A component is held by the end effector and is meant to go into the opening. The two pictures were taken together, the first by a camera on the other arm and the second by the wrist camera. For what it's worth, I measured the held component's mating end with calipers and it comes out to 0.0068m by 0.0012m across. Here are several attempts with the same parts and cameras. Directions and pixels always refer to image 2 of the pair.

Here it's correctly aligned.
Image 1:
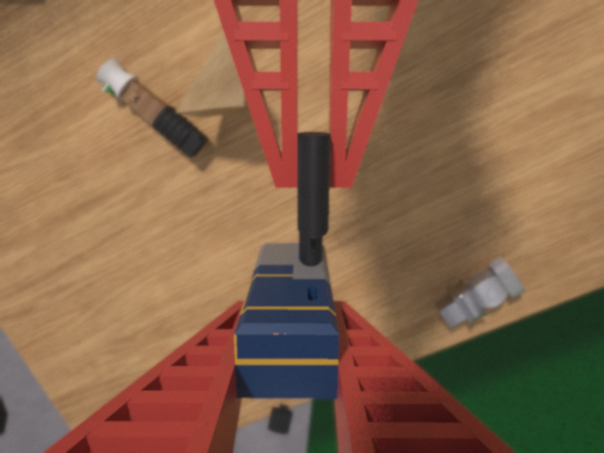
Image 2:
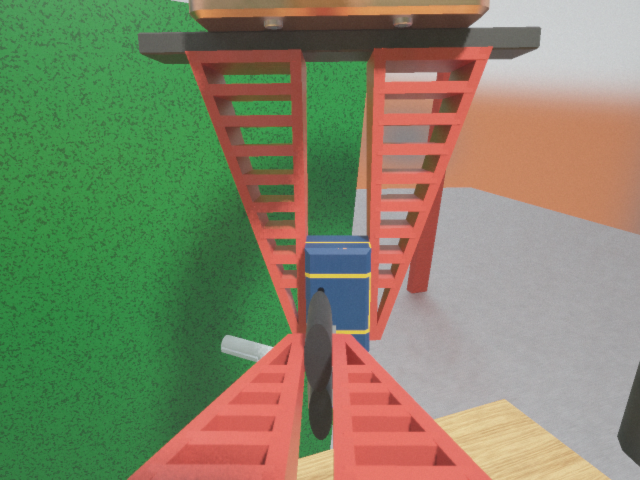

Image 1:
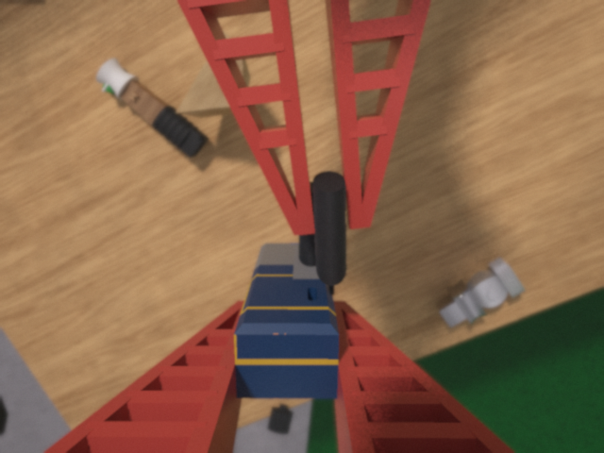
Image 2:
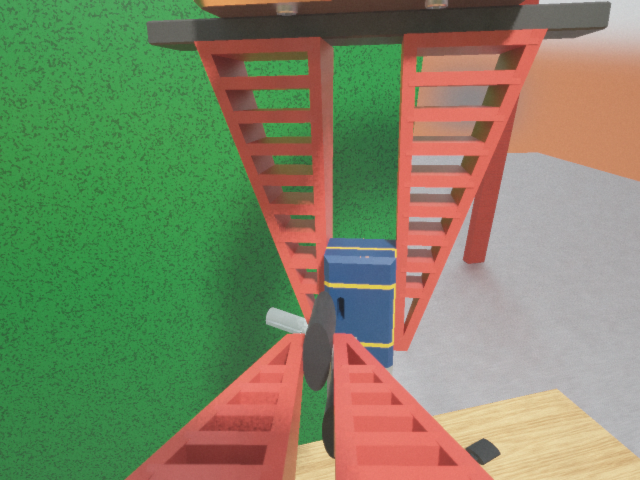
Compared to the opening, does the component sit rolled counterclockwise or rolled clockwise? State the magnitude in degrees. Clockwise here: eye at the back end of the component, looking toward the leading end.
2 deg clockwise
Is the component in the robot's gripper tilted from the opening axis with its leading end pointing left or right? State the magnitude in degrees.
2 deg left
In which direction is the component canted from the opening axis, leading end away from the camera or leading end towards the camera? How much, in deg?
6 deg away
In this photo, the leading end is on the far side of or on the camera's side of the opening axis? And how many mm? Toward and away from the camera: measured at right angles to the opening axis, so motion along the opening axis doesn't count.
2 mm to the far side
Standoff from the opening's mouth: 1 mm

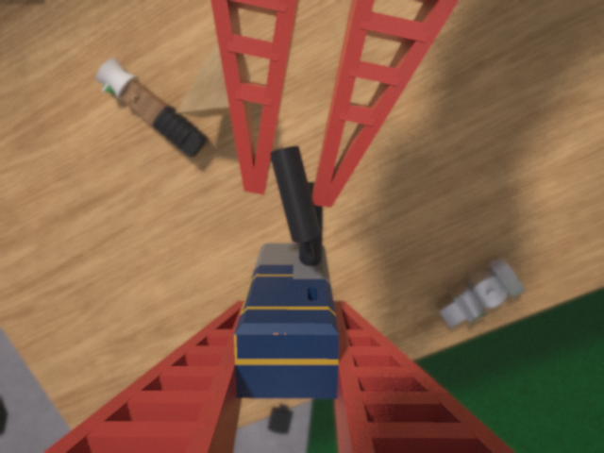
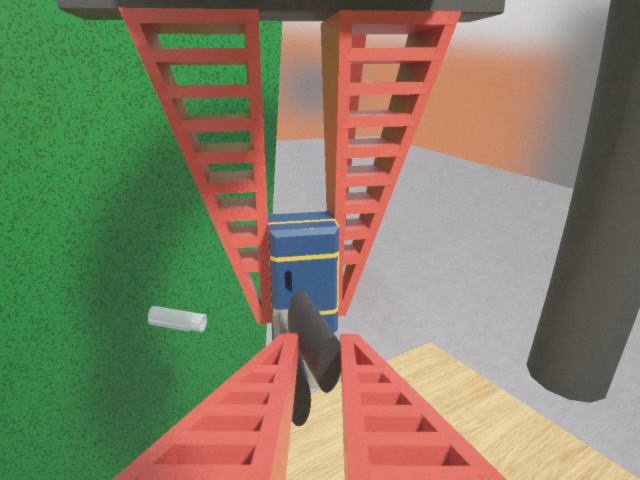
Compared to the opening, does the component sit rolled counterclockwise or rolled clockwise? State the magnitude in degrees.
0 deg
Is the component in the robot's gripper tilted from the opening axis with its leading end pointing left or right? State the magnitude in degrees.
13 deg left
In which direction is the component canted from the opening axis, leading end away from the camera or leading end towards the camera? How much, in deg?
10 deg towards
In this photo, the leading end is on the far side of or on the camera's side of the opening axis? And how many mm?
4 mm to the far side
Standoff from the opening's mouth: 7 mm

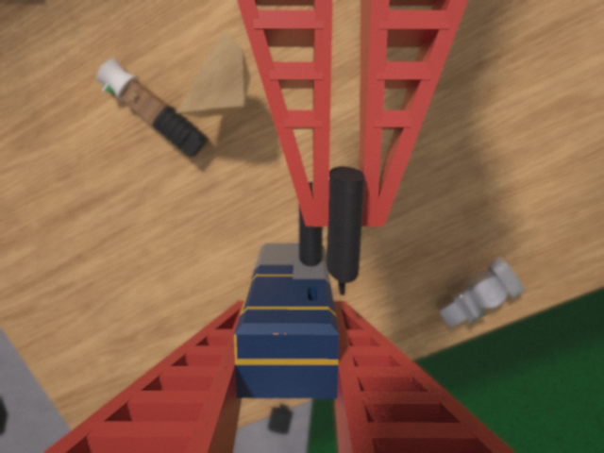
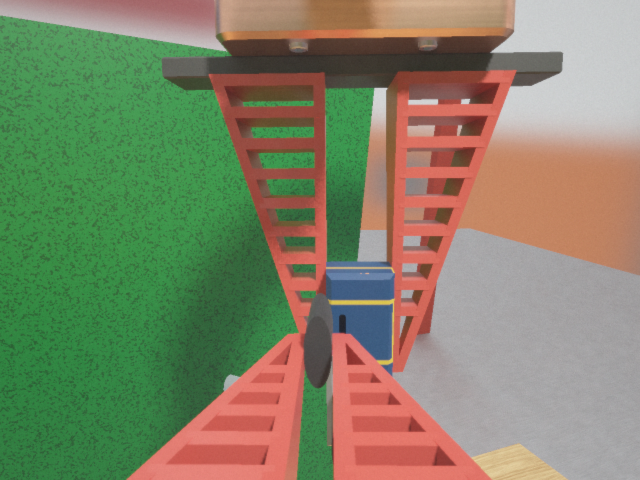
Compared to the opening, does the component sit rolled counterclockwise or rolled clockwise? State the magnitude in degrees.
0 deg
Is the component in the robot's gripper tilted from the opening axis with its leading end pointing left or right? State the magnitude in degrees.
1 deg right
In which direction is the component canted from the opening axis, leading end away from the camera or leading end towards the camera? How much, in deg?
2 deg away
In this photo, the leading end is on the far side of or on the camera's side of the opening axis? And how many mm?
4 mm to the camera's side
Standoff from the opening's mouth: 3 mm
